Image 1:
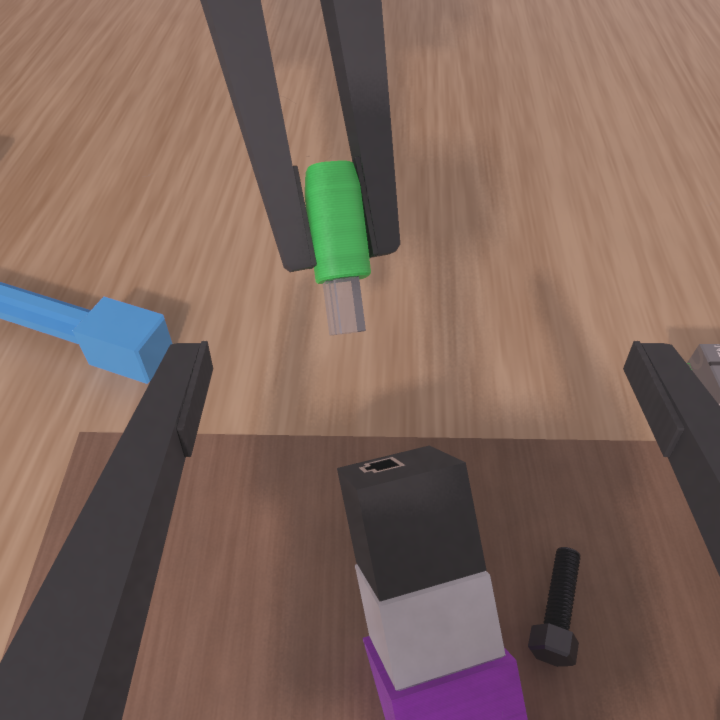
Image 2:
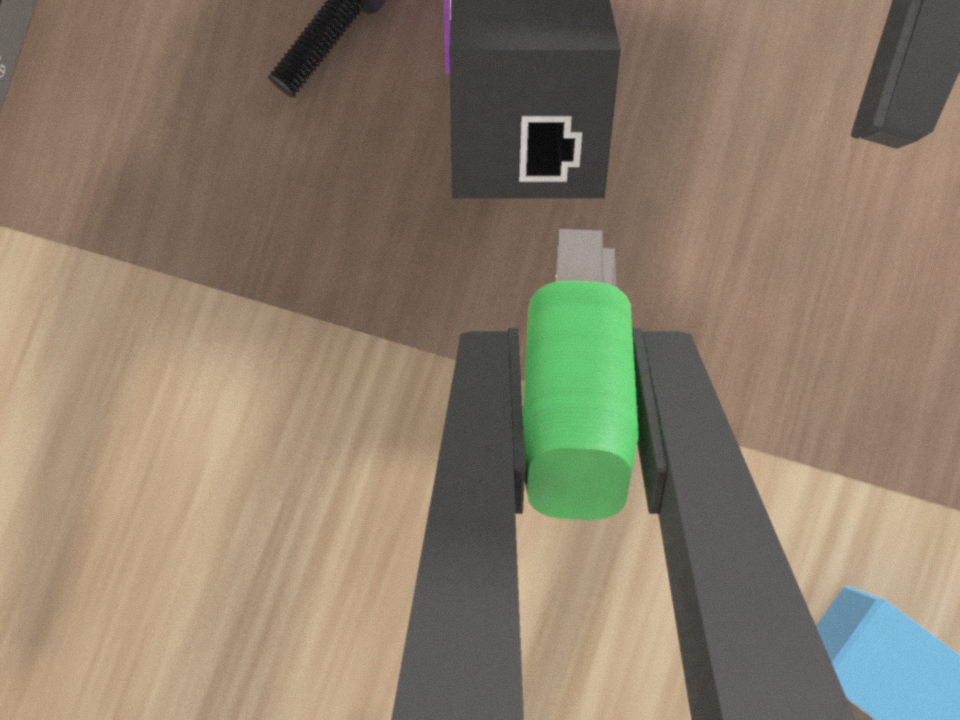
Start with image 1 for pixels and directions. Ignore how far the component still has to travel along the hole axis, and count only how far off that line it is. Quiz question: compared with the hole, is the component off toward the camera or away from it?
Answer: Toward it
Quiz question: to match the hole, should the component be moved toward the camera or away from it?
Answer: Away from it
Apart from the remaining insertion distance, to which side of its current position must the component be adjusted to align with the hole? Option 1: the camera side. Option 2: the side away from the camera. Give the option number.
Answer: 2
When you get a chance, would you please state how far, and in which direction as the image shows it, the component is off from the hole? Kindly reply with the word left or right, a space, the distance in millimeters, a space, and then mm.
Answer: left 2.0 mm
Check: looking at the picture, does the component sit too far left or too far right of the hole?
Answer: Too far left
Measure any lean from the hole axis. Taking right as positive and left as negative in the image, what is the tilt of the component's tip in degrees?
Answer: -4°
